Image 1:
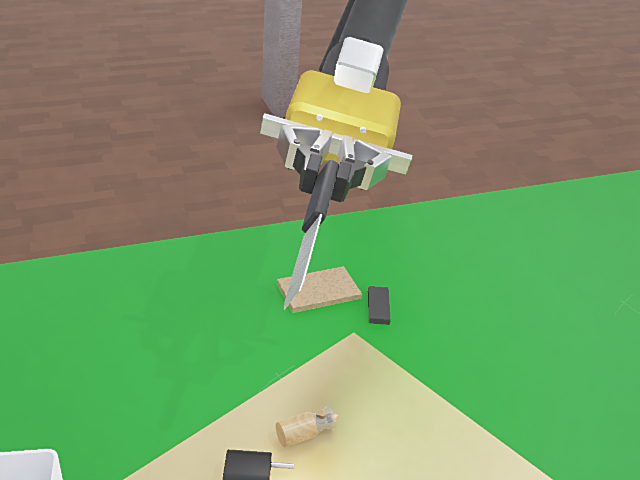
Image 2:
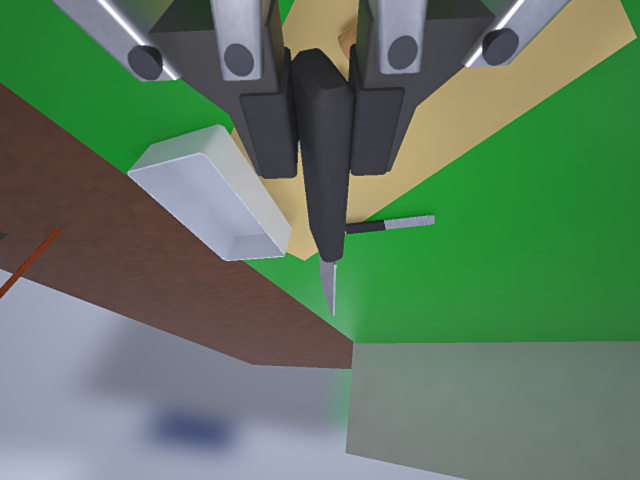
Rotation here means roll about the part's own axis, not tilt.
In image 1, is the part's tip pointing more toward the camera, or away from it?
Toward
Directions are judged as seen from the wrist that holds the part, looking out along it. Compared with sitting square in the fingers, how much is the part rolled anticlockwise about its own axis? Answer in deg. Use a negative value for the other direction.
18
